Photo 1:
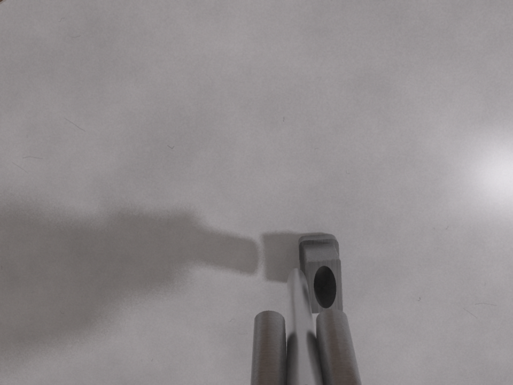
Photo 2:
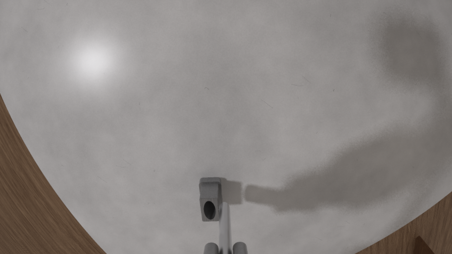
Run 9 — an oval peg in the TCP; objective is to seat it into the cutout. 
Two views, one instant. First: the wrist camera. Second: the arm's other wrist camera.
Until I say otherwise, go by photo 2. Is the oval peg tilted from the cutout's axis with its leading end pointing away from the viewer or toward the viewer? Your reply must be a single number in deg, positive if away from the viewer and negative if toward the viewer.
-4.5
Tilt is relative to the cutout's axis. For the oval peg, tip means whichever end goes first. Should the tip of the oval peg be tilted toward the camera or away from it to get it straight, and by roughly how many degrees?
Away from the camera, 4.5°
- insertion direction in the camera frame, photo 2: [-0.01, -0.32, 0.95]
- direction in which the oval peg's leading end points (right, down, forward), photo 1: [0.08, -0.11, 0.99]
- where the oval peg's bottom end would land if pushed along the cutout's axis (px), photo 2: (224, 210)
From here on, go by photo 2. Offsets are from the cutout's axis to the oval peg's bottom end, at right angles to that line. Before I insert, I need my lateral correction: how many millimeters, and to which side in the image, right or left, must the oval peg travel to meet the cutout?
10.5 mm, left
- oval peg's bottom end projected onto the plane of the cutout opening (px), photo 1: (297, 288)
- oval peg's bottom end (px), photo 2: (224, 210)
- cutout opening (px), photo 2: (209, 210)
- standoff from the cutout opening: 0.08 cm
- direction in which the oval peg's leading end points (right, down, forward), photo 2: [-0.02, -0.39, 0.92]
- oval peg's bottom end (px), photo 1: (297, 289)
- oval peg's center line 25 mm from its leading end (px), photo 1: (299, 318)
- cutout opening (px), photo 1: (325, 287)
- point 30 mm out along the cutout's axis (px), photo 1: (336, 330)
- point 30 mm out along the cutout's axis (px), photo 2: (207, 240)
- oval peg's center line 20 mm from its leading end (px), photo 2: (225, 231)
